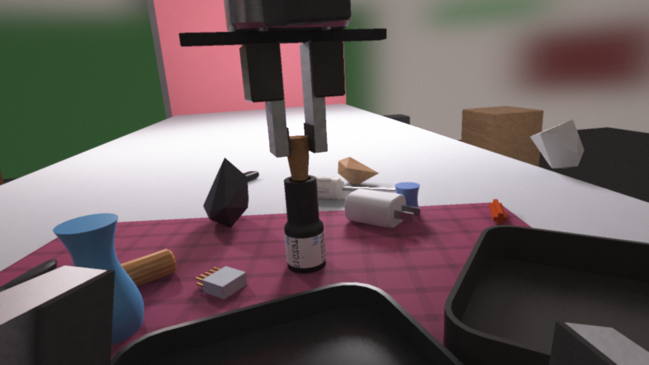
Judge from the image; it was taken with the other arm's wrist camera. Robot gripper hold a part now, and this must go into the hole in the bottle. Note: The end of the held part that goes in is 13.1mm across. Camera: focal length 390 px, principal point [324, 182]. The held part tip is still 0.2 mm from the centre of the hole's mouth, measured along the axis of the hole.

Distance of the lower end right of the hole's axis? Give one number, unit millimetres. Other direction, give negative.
-0.1
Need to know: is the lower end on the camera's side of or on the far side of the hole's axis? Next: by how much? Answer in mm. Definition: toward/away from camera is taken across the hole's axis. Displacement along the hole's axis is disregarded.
Unclear from this view: probably between 6.0 mm to the camera's side and 5.0 mm to the far side. I'd look again from closer, or from another side.
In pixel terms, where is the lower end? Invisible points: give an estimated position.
[299, 178]
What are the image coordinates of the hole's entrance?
[300, 178]
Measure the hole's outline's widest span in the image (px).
23 px
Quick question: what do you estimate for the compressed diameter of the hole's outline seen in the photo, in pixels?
6 px
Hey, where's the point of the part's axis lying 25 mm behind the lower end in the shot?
[296, 137]
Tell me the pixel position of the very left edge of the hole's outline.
[288, 179]
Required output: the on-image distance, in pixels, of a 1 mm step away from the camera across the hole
0.4
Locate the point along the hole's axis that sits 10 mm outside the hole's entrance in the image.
[298, 162]
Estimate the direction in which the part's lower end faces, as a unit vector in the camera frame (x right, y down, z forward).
[0.06, 0.96, 0.26]
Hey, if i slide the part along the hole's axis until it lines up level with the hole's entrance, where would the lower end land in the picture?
[299, 178]
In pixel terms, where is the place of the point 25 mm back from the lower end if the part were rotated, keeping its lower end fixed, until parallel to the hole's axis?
[296, 137]
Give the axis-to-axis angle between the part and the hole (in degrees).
0°
